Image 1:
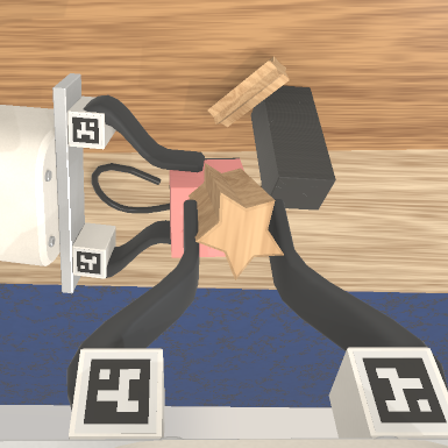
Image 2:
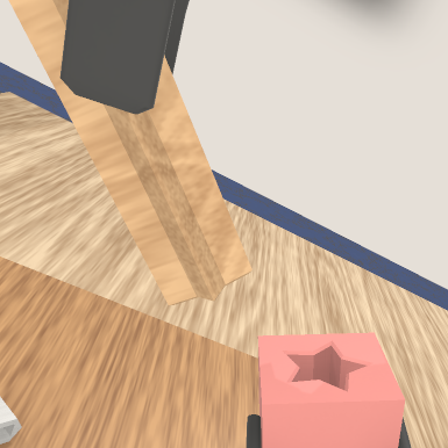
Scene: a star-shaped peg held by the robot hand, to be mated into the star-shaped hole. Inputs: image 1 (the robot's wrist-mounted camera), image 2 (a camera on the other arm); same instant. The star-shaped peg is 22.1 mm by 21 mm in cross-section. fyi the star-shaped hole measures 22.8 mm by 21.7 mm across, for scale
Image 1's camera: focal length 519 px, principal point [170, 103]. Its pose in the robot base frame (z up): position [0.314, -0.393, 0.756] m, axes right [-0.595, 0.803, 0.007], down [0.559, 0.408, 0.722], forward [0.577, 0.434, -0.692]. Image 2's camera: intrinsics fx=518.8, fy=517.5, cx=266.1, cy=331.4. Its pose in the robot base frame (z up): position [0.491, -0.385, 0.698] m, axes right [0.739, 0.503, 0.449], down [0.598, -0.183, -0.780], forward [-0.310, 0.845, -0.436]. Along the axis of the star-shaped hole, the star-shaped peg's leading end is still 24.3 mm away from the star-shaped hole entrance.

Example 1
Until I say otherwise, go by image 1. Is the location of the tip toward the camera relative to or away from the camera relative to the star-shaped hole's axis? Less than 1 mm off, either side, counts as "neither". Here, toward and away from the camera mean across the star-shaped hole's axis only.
toward
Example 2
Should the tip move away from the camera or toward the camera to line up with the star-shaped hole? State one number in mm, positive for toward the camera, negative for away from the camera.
-28.9
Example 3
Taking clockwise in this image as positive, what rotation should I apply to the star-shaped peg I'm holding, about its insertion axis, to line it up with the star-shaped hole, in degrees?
-9.2°
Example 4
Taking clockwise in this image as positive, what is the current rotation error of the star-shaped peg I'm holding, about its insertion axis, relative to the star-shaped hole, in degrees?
+9.2°
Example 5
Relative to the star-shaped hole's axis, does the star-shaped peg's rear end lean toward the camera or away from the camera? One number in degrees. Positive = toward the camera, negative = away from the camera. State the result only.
19.4
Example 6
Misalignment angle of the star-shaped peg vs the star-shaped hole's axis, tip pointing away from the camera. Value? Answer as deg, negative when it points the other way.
19.4
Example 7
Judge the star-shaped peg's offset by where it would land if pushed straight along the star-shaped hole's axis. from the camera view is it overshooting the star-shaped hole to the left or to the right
to the right
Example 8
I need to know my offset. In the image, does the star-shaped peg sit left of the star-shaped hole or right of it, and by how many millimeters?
Right of it, 6.3 mm
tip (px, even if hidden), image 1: [219, 189]
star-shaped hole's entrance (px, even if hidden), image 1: [209, 223]
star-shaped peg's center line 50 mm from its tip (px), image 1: [234, 218]
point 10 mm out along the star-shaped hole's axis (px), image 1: [212, 235]
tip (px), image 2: [210, 284]
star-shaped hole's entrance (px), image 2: [324, 364]
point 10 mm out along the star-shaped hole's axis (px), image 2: [326, 332]
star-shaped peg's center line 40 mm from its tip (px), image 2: [135, 124]
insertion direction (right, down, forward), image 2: [0.01, 0.87, 0.49]
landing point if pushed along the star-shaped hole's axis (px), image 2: [215, 366]
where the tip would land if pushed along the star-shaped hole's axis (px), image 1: [212, 161]
